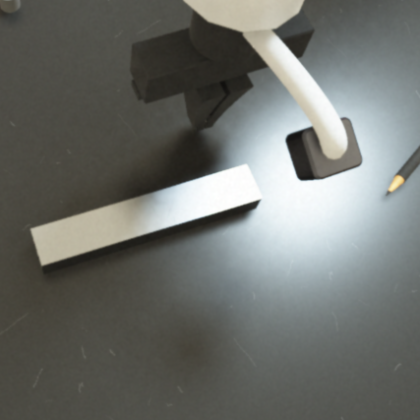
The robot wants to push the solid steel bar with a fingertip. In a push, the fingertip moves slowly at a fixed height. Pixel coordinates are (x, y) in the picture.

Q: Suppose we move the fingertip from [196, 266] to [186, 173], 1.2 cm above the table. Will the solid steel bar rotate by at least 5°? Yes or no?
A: Yes
